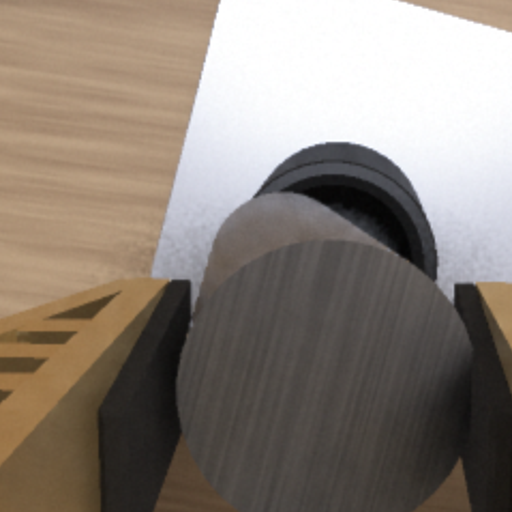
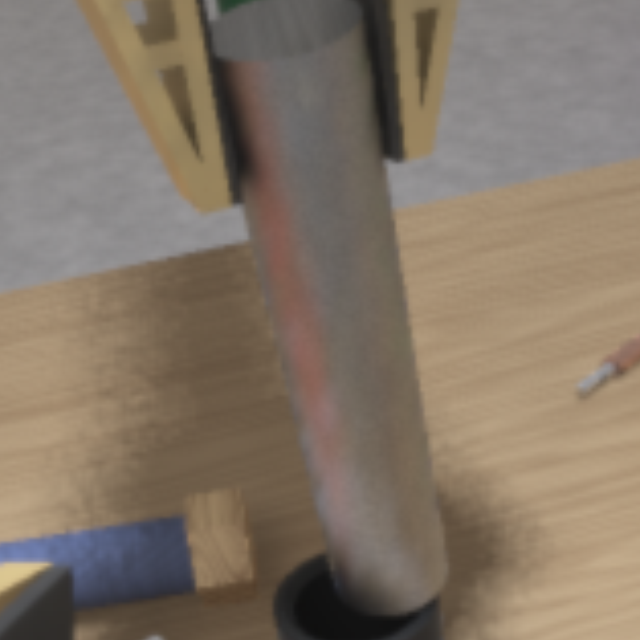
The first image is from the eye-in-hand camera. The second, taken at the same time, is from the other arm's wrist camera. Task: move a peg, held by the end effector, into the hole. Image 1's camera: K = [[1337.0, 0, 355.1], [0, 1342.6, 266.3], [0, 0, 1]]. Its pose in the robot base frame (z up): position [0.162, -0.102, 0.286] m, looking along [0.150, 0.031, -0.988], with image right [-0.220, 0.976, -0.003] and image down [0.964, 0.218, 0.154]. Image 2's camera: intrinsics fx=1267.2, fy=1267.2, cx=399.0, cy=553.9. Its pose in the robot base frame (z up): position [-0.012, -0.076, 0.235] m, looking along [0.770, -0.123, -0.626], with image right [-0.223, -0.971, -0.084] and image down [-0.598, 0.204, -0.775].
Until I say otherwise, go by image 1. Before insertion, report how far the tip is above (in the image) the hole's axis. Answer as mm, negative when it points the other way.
+0.5
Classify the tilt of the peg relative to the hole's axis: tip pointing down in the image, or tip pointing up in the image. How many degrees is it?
4° down
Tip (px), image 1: [282, 265]
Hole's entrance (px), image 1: [333, 265]
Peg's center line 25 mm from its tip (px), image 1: [287, 279]
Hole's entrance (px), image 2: [355, 595]
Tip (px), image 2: [391, 573]
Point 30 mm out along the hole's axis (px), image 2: [340, 484]
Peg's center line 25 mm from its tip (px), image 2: [374, 488]
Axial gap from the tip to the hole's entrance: 3.0 mm
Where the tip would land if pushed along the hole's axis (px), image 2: [392, 583]
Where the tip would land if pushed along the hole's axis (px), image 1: [283, 262]
